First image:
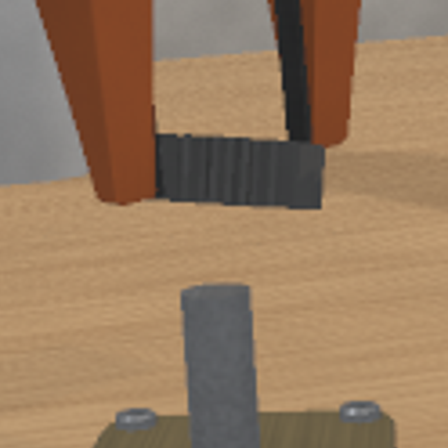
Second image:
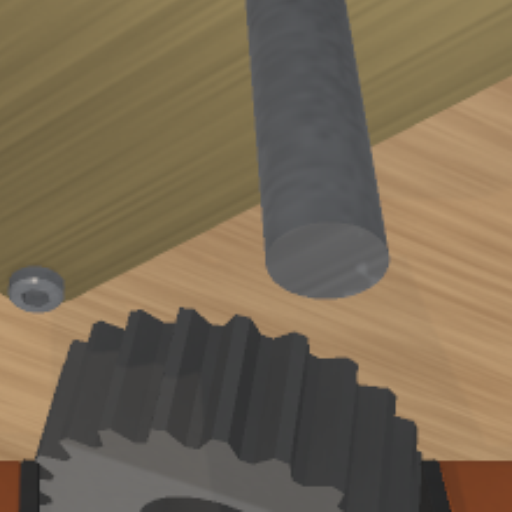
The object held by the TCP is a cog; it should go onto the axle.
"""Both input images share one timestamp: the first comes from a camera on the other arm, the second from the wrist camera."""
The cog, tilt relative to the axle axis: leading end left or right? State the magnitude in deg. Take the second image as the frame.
13 deg right

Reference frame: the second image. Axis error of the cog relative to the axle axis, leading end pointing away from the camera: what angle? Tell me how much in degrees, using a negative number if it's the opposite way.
-1

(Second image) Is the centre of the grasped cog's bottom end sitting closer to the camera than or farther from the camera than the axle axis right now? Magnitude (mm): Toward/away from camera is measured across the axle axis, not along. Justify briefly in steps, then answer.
The second image: leading end at (235, 417), axle at (327, 261)
The first image: leading end at (226, 204), axle at (215, 290)
Let g be the gap along the axis, d the offset away from the second image's camera, and s the offset to the right in the second image
s ≈ -7.5 mm
In the second image it looks 9.9 mm out along the axis: 0.81 g + 0.59 d + 0.03 s = 9.9
In the first image it looks 2.2 mm across the axis (right is positive): -0.75 d - 0.66 s = 2.2
Solving: g = 9.8 mm, d = 3.7 mm
Final answer: 3.7 mm farther

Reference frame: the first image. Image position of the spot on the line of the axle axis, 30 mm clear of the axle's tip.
(199, 59)

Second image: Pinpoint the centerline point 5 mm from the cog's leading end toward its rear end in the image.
(223, 487)

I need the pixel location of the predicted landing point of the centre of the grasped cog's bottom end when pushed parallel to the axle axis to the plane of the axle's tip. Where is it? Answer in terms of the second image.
(230, 295)

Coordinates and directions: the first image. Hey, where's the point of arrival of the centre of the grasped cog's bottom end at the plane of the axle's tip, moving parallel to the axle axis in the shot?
(230, 276)
